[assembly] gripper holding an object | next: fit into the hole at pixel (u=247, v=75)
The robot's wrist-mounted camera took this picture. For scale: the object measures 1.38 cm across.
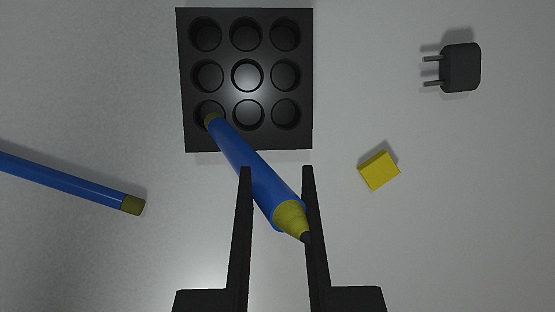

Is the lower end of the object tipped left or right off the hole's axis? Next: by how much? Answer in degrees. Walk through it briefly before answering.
Lower end at [213, 121]
50 mm back along its center line: [231, 143]
If it were straight, that would be at [204, 130]
The difference has a component of 25.8 px right
At about 1.84 px/mm, that's 25.8 / 1.84 = 14.0 mm
Its rear end leans asin(14.0 / 50) = 16° that way, so its lower end points left
Final answer: Left, 16 degrees

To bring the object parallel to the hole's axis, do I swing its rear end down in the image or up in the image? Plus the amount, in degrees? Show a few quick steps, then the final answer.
Lower end at [213, 121]
50 mm back along its center line: [231, 143]
If it were straight, that would be at [204, 130]
The difference has a component of 14.0 px down in the image
At about 1.81 px/mm, that's 14.0 / 1.81 = 7.7 mm
Its rear end leans asin(7.7 / 50) = 9° that way, so its lower end points up in the image
Final answer: Up, 9 degrees

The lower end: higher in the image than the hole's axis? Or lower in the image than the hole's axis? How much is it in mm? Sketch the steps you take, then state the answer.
Lower end at [213, 121], hole at [247, 75]
Gap along the axis ≈ 2.0 mm
Pushed straight in, it lands at [214, 121]
Its miss has a component of 45.6 px down in the image
Scale that way ≈ 1.47 px/mm
Offset = 45.6 / 1.47 = 31.0 mm
Final answer: Lower, 31.0 mm
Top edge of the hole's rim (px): [246, 60]
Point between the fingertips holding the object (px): [276, 187]
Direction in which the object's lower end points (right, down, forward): [-0.36, -0.33, 0.87]
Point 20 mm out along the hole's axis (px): [247, 74]
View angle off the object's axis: 18 degrees
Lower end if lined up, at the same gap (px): [247, 75]
